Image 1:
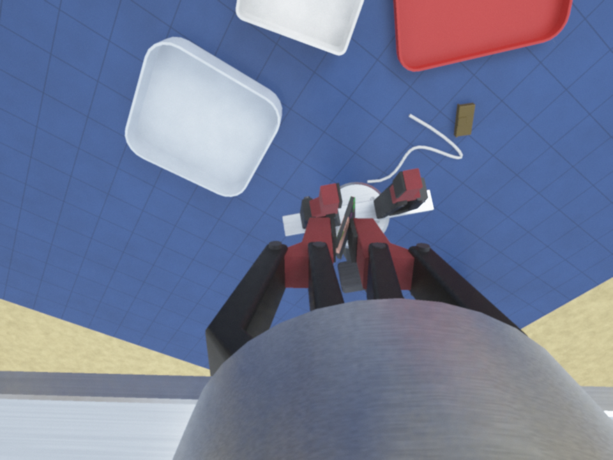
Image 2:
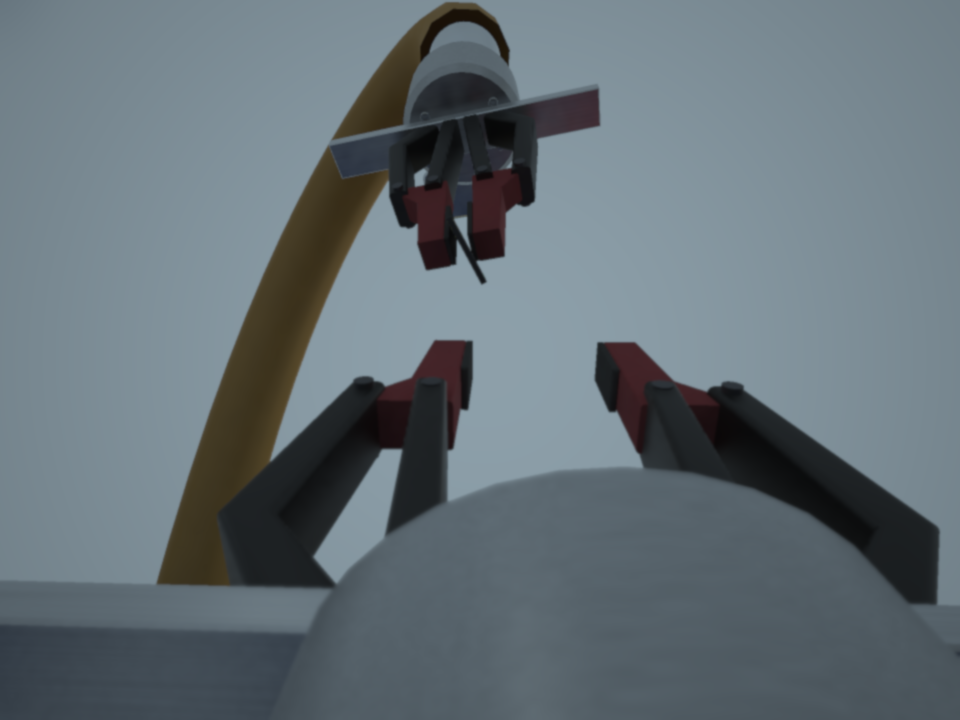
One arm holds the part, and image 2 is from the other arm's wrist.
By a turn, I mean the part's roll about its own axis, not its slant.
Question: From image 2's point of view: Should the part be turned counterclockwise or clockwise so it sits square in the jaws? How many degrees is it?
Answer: 18° clockwise
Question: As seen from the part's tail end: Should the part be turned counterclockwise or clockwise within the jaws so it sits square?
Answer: counterclockwise
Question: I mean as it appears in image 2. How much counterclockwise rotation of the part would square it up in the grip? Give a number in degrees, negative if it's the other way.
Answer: -18
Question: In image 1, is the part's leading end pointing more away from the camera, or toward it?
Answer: away
